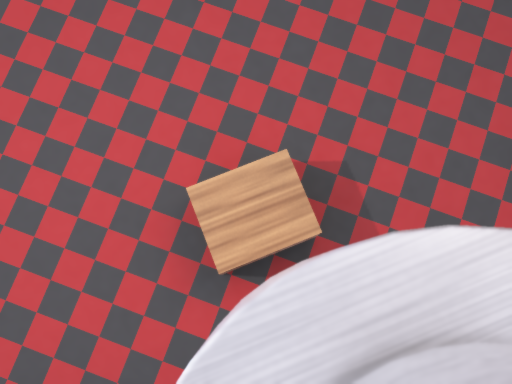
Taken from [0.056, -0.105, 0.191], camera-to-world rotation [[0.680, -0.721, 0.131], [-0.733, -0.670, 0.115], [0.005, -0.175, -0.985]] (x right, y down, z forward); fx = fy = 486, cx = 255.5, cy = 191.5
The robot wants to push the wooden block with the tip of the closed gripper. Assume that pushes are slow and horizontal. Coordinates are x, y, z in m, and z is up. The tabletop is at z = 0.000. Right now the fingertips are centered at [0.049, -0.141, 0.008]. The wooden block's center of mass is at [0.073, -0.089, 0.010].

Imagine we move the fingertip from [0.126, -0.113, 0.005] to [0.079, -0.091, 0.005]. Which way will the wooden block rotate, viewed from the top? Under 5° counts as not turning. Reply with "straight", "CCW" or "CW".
straight
